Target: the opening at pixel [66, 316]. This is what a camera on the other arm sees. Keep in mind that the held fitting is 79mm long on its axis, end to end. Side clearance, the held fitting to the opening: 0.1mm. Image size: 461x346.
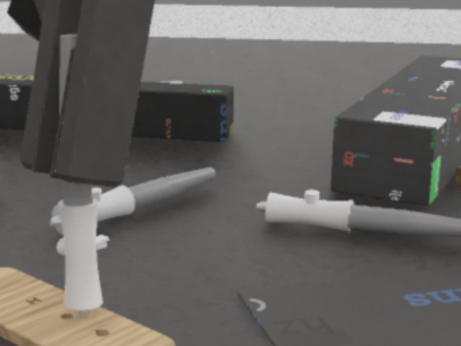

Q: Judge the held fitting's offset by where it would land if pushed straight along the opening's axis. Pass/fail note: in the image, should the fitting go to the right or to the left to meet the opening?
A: To the left
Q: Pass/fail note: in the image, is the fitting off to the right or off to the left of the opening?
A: Off to the right
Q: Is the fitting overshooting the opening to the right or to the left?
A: right
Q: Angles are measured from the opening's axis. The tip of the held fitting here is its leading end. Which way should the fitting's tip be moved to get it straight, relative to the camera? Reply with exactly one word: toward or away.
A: away
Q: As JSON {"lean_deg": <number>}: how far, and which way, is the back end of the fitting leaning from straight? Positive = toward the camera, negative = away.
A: {"lean_deg": -5}
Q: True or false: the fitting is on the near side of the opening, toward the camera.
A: True
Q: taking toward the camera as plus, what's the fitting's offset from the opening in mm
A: +3.0 mm
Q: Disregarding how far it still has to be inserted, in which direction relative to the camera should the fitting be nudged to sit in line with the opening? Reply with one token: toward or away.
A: away
